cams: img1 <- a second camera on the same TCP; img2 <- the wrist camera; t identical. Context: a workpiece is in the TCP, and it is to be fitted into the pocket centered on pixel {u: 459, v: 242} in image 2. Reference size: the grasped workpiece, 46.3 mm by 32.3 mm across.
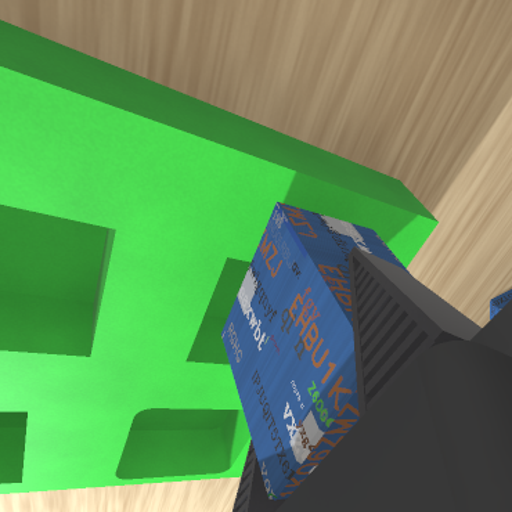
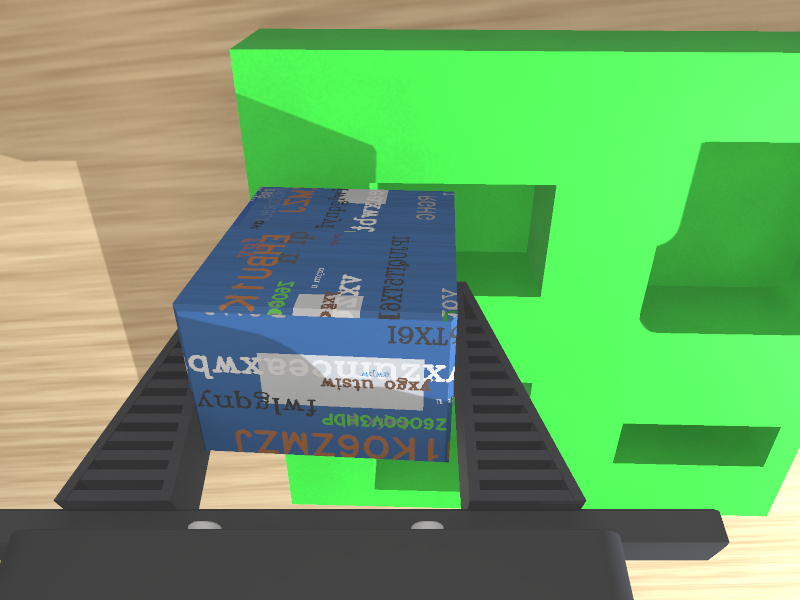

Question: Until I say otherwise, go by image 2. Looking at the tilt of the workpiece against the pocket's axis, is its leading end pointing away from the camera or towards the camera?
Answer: Away
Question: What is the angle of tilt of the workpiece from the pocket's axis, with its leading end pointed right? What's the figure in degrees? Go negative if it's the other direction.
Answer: 2
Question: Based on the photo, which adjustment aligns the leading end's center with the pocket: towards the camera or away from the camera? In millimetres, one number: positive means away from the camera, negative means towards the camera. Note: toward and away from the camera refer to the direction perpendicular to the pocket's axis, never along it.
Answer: 1.9
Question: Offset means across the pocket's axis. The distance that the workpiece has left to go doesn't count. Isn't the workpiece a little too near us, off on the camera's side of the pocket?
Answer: Yes
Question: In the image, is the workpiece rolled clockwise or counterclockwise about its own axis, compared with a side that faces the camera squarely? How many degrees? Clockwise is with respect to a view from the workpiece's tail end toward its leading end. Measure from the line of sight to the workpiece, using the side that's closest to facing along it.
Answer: Counterclockwise, 16 degrees
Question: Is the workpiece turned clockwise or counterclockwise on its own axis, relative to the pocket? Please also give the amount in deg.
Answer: 0 degrees
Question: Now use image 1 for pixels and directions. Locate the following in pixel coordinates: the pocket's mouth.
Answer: [250, 320]
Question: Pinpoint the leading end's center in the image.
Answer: [294, 281]
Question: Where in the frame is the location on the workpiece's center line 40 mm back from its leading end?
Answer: [345, 380]
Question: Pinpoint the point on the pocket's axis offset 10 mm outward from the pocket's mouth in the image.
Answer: [256, 341]
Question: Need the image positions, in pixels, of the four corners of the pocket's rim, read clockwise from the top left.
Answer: [227, 257], [319, 277], [267, 367], [185, 361]
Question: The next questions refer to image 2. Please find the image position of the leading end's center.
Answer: [359, 248]
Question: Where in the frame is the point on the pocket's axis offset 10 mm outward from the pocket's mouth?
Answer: [461, 260]
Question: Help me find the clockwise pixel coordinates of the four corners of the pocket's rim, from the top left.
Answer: [369, 182], [556, 185], [540, 297], [372, 294]
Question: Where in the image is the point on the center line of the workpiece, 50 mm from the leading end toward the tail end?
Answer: [325, 367]
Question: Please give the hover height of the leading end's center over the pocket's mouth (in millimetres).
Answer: 9.2 mm
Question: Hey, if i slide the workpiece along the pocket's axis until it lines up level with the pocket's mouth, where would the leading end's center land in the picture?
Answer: [362, 232]
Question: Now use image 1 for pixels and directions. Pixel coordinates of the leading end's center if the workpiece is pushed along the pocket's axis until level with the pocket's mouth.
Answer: [286, 263]
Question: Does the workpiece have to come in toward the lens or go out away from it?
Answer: out
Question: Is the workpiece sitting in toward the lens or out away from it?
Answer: in
